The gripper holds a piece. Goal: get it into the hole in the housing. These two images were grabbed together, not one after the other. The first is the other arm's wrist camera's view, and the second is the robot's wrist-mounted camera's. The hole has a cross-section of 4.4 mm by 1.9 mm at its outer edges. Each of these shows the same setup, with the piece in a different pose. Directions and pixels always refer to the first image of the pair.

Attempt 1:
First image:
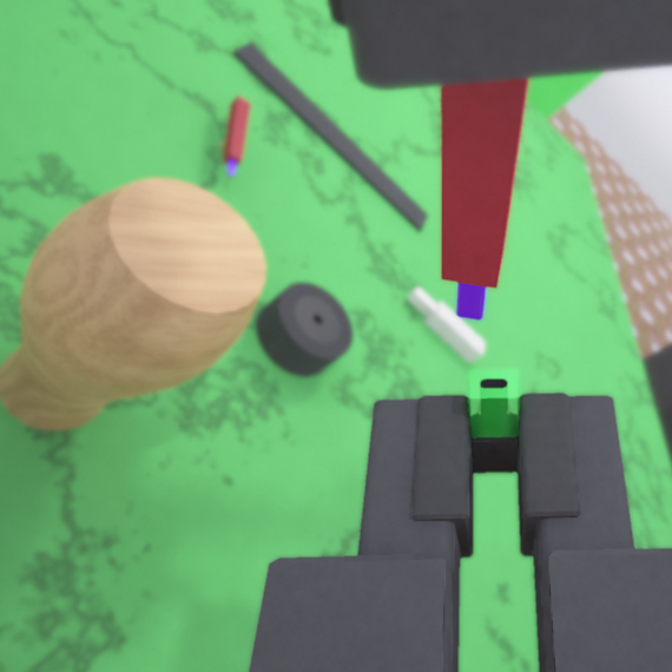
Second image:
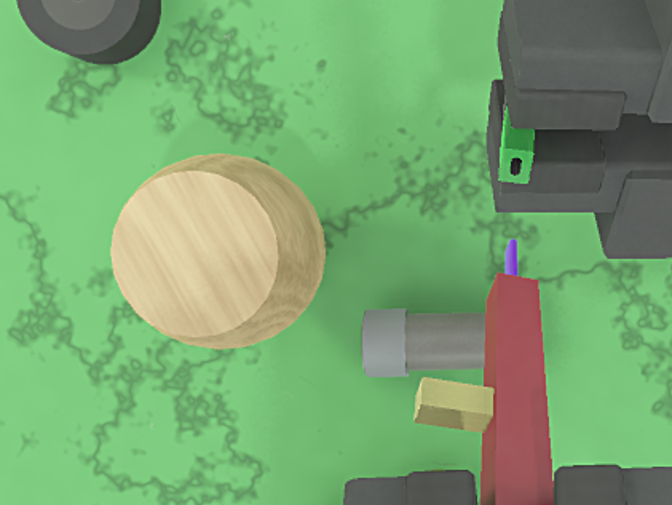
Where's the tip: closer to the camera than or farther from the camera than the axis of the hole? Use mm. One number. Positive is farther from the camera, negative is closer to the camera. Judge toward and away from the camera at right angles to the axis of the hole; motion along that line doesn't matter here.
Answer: -0.2

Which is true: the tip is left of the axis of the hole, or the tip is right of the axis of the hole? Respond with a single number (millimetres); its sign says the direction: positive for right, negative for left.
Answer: -3.1

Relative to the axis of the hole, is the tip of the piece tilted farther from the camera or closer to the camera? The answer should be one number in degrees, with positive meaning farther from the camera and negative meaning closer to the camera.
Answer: +3

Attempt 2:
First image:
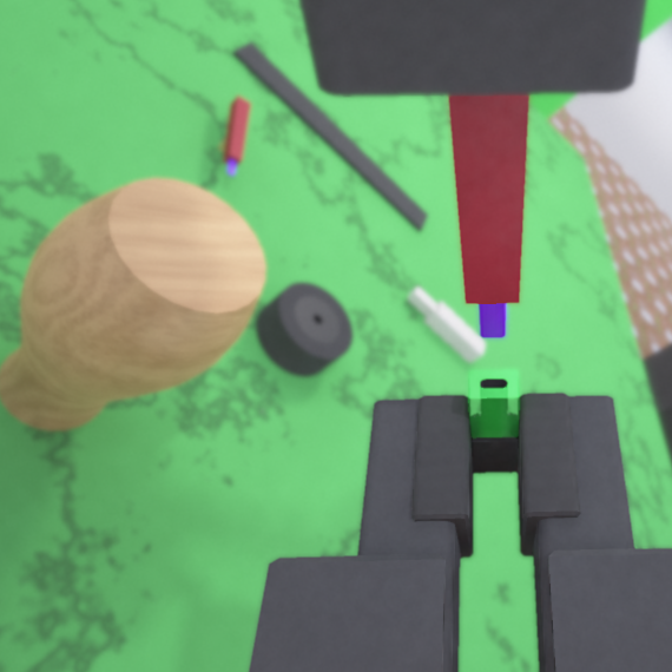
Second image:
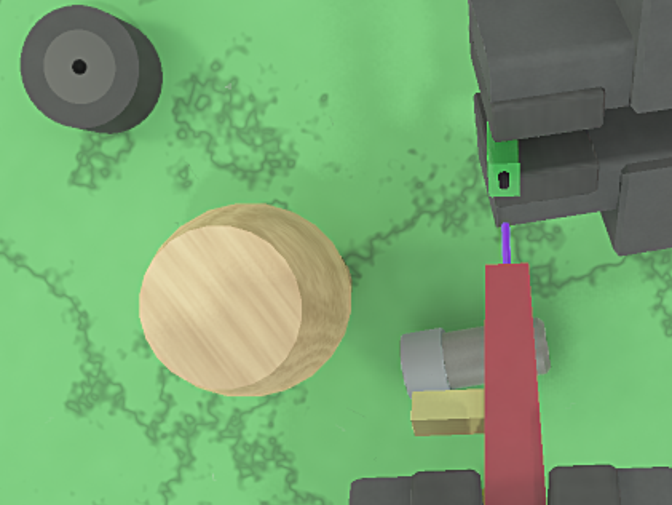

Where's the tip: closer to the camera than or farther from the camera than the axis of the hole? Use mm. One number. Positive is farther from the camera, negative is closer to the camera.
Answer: 0.0

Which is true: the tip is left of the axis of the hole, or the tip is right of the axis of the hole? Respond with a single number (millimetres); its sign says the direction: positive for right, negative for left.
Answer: 0.0

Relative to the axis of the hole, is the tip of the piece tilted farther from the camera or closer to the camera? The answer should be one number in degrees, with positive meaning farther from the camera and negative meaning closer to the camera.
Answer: 0
